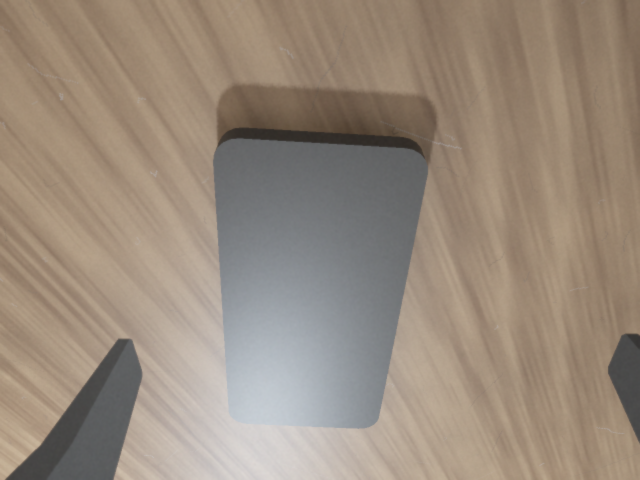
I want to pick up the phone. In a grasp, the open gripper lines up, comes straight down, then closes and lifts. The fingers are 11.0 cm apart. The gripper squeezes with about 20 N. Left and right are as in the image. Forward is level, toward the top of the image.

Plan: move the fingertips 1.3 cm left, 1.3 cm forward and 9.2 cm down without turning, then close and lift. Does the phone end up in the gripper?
No.

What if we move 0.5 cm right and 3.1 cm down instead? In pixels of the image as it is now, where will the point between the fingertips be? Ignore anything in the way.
(384, 270)

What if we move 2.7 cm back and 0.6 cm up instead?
(369, 446)

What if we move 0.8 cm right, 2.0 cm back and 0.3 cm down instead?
(400, 400)

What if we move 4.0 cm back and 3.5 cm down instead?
(358, 357)

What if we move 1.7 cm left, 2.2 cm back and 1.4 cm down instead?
(303, 368)

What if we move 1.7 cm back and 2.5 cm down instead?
(364, 330)
